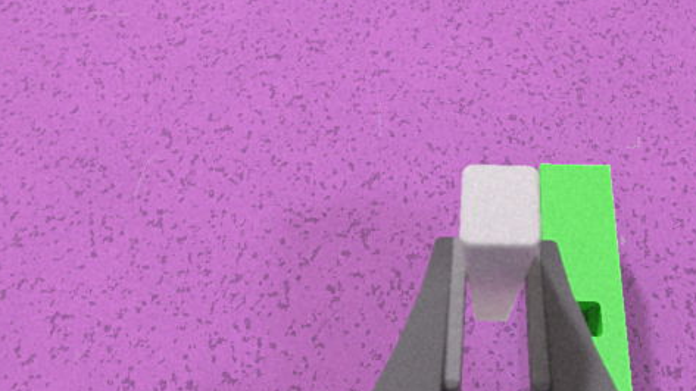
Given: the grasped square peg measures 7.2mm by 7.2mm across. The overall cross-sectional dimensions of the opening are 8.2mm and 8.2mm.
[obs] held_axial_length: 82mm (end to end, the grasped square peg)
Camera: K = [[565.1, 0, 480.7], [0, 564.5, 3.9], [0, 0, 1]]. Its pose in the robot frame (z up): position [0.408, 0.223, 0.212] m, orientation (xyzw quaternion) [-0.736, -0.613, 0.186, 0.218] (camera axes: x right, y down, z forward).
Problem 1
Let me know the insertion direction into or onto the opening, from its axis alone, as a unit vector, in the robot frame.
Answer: [0.00, 0.00, -1.00]

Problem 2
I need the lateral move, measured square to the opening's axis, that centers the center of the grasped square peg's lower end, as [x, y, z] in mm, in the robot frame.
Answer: [5.0, 25.0, 0.0]

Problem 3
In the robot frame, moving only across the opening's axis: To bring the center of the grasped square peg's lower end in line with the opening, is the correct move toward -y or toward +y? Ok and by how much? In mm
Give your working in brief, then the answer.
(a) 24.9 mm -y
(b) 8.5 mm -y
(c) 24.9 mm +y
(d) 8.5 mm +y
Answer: Move to the right ≈ 25.5 mm, along [0.18, 0.98, 0.00]
Move toward the bottom of the picture ≈ 0.5 mm, along [0.98, -0.18, 0.00]
y: 25.5 × 0.98 + 0.5 × -0.18 = 24.9 mm
So: c

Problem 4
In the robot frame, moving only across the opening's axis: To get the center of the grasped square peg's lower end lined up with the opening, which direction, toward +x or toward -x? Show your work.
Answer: Move to the right ≈ 25.5 mm, along [0.18, 0.98, 0.00]
Move toward the bottom of the picture ≈ 0.5 mm, along [0.98, -0.18, 0.00]
x: 25.5 × 0.18 + 0.5 × 0.98 = 5.1 mm
So: +x

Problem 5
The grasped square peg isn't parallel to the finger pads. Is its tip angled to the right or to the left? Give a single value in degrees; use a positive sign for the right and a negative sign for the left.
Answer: 0

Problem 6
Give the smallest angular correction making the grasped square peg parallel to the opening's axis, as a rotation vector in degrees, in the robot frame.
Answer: [0, 0, 0]

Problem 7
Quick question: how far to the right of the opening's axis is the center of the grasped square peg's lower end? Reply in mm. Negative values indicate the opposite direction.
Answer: -25.5

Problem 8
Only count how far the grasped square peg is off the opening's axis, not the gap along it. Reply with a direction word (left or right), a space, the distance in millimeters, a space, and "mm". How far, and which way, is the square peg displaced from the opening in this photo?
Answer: left 25.5 mm

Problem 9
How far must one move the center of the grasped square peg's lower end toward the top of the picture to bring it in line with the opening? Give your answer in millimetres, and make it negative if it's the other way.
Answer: -0.5

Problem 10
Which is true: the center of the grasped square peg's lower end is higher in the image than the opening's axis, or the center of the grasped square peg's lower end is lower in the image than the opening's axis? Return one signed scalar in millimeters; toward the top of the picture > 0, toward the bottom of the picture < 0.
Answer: 0.5

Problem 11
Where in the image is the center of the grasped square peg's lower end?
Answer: [491, 301]

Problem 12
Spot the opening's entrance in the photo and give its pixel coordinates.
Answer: [586, 318]

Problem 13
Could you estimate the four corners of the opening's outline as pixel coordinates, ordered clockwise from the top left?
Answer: [569, 300], [600, 301], [603, 337], [571, 336]

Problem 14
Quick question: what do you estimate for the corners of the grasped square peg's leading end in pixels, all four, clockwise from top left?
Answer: [475, 282], [508, 283], [508, 321], [473, 320]

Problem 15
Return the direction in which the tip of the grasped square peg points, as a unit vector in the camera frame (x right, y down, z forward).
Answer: [0.01, 0.55, 0.84]

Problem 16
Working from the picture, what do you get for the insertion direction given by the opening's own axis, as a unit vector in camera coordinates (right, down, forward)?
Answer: [0.01, 0.55, 0.84]

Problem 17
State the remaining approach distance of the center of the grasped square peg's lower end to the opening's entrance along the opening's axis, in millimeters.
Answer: Can't tell exactly when looking along the axis: probably 24 to 43 mm. A side view would help.

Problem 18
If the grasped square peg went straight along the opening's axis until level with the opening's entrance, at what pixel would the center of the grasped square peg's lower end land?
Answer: [490, 316]
